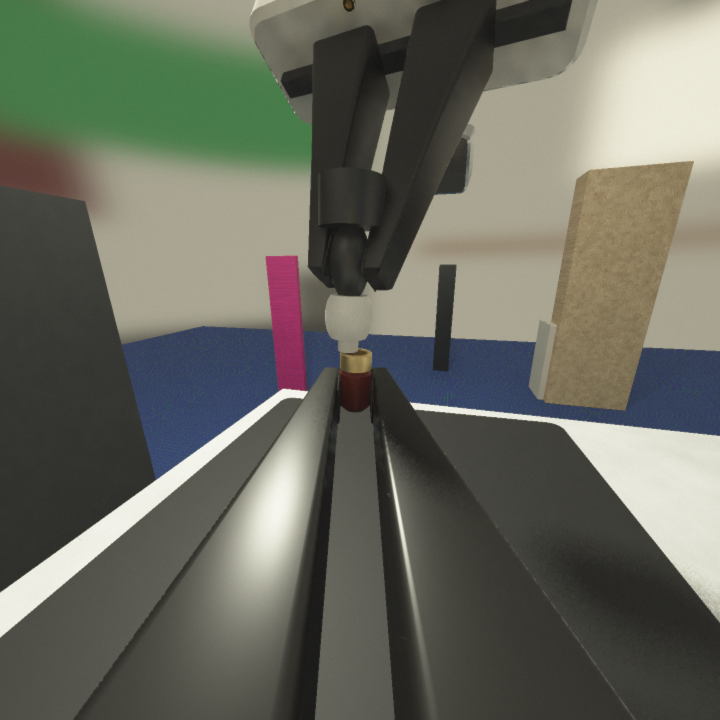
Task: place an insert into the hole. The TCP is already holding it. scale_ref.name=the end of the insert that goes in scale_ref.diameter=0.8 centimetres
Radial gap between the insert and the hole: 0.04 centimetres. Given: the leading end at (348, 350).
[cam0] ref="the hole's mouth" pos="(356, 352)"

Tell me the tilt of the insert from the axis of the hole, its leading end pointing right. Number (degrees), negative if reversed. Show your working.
Leading end at (348, 350)
50 mm back along its center line: (351, 210)
If it were straight, that would be at (350, 210)
The difference has a component of 1.6 px right
At about 2.91 px/mm, that's 1.6 / 2.91 = 0.5 mm
Its back end leans asin(0.5 / 50) = 1° that way, so its leading end points left
Final answer: -1
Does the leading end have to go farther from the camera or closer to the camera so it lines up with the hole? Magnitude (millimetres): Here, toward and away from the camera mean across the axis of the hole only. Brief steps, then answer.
Leading end at (348, 350), hole at (356, 352)
Gap along the axis ≈ 0.2 mm
Pushed straight in, it lands at (348, 350)
Its miss has a component of 1.1 px farther from the camera
Scale that way ≈ 0.69 px/mm
Offset = 1.1 / 0.69 = 1.6 mm
Final answer: 1.6 mm closer
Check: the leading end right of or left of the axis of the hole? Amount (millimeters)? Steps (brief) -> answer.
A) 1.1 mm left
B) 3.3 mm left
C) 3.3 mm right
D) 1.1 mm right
Leading end at (348, 350), hole at (356, 352)
Gap along the axis ≈ 0.2 mm
Pushed straight in, it lands at (348, 350)
Its miss has a component of 8.3 px left
Scale that way ≈ 2.54 px/mm
Offset = 8.3 / 2.54 = 3.3 mm
Final answer: B
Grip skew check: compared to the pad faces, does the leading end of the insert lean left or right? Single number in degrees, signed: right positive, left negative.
-1
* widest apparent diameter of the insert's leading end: 20 px
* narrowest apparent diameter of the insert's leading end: 6 px
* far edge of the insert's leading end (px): (348, 347)
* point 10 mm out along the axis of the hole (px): (356, 326)
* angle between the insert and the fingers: 28°
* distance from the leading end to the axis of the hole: 3.6 mm
